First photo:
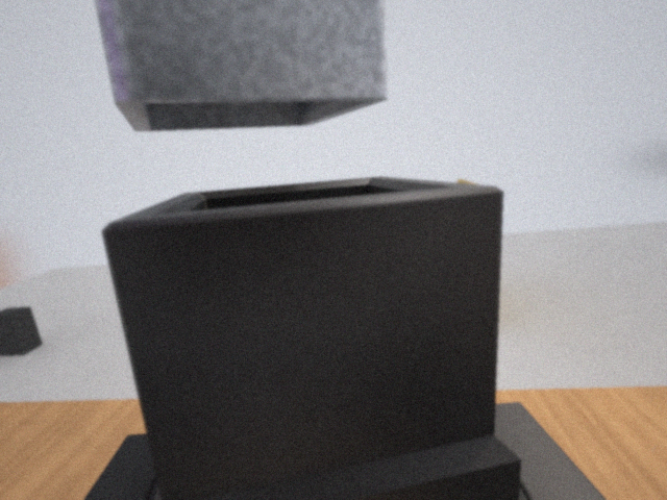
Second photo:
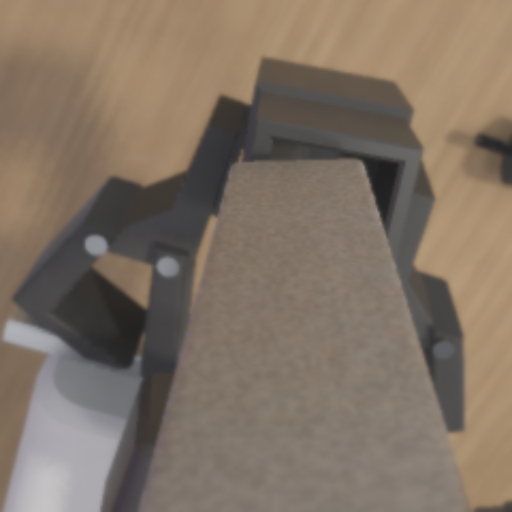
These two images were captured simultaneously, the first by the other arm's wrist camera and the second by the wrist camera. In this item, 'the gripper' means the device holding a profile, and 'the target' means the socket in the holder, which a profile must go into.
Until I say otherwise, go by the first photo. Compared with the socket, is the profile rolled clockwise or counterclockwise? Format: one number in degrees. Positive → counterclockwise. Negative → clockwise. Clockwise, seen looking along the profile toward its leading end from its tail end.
12.2
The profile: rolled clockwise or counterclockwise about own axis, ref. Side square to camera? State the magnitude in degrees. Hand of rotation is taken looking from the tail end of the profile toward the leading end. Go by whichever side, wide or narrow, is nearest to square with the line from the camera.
Counterclockwise, 11.7°
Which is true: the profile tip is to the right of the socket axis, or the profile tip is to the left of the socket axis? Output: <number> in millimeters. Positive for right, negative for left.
-4.3
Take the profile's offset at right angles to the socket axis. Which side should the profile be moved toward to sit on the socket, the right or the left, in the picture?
right
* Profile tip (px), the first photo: x=245, y=117
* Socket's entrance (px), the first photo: x=298, y=190
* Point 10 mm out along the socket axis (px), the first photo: x=288, y=82
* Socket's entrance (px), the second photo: x=324, y=212
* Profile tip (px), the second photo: x=298, y=223
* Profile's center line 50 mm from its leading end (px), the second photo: x=302, y=422
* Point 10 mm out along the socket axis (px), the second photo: x=326, y=236
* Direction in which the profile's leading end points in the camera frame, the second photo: [0.00, -0.30, 0.96]
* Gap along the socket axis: 7.1 mm
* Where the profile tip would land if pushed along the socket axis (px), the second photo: x=298, y=207
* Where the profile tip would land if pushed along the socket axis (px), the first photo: x=255, y=193
